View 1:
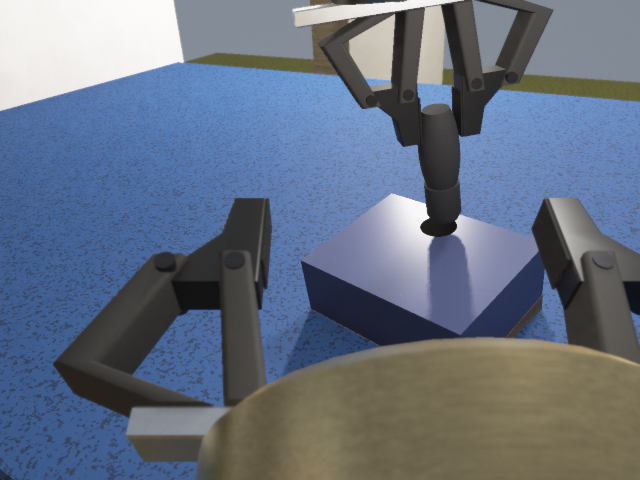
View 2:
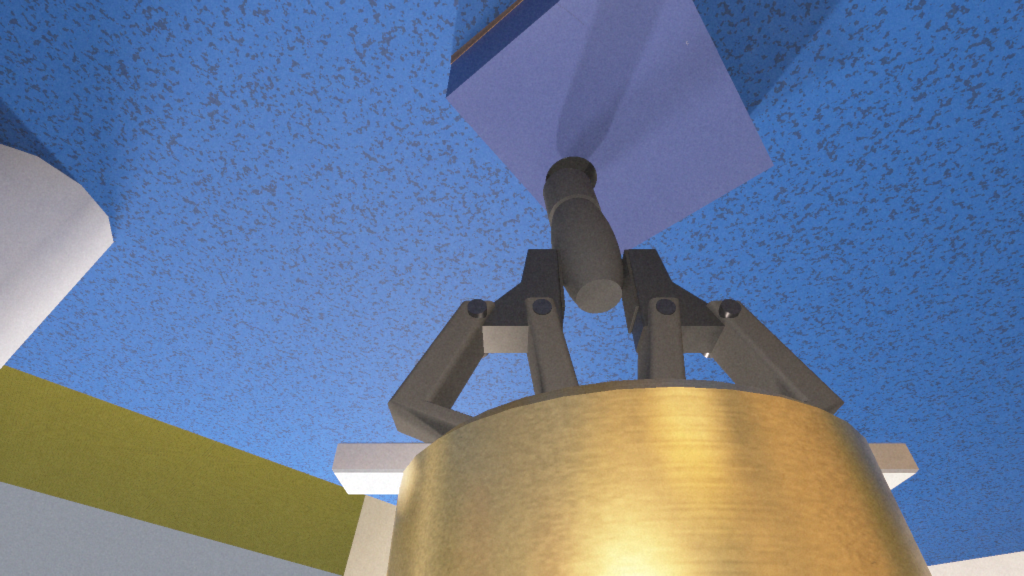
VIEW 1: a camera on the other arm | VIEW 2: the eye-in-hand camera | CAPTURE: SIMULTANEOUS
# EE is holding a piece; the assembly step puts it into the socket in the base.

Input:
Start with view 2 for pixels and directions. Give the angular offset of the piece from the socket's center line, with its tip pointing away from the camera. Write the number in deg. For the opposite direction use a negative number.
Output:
-0.7
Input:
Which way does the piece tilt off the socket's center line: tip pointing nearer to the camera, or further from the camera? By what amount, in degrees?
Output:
0.7° nearer
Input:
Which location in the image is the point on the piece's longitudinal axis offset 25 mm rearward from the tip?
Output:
[578, 228]
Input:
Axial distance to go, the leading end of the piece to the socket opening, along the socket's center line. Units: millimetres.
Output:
6.1 mm
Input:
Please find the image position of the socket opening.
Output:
[571, 180]
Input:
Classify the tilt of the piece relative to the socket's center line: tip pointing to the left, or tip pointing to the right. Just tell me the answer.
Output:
left
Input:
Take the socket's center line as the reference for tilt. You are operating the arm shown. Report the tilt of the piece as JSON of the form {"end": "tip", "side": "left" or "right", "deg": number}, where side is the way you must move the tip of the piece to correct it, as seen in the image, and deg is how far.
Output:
{"end": "tip", "side": "right", "deg": 2.3}
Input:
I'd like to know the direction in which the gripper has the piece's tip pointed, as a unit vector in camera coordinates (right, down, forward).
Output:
[-0.08, -0.66, 0.75]
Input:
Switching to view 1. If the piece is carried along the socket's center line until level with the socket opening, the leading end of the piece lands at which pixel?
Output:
[444, 226]
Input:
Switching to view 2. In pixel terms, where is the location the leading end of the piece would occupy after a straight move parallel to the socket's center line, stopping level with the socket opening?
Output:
[563, 176]
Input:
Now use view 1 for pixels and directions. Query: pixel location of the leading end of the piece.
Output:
[444, 216]
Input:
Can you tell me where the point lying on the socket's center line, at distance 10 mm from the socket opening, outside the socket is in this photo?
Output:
[437, 209]
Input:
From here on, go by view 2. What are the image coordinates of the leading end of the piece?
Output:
[565, 185]
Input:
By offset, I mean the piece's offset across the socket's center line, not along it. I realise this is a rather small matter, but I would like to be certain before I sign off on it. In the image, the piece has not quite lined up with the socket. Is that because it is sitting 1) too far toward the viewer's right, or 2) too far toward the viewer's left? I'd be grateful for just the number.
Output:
2
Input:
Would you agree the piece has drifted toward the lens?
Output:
Yes
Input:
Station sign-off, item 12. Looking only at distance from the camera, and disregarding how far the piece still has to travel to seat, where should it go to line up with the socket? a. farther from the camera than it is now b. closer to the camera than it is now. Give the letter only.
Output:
a
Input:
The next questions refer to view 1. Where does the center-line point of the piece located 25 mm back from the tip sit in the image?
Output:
[440, 170]
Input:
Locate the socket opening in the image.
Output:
[438, 226]
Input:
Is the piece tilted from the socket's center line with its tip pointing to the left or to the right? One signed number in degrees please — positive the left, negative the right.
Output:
-2.4
